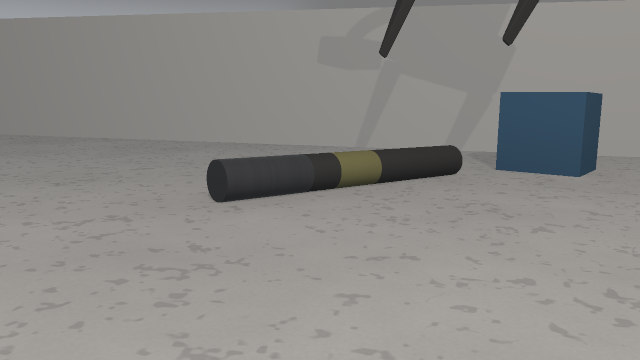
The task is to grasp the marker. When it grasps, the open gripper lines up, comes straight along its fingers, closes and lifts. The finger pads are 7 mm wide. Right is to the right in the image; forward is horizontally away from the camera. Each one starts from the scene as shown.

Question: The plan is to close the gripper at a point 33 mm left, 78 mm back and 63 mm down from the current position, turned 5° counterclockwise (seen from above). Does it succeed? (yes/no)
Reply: yes

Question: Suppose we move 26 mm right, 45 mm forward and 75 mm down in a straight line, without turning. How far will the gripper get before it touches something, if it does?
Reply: About 30 mm

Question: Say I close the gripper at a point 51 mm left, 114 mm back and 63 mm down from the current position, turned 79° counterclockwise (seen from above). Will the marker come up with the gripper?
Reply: No.

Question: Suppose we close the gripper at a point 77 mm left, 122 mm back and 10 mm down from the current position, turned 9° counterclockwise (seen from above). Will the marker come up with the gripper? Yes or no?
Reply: No

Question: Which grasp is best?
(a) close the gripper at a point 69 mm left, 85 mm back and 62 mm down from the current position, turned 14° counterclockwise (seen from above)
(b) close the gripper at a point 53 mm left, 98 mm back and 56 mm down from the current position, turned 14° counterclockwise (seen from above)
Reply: (a)

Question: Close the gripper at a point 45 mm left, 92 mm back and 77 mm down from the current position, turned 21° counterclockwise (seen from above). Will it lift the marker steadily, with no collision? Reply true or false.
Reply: false

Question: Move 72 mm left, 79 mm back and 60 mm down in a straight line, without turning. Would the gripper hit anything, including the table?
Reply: No.

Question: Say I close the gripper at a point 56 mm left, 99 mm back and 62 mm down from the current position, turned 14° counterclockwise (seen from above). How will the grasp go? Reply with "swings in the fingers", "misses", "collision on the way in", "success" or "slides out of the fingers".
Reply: success

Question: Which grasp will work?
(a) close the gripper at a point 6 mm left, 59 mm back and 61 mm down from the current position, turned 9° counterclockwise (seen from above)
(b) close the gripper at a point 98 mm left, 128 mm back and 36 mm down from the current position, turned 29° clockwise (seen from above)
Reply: (a)
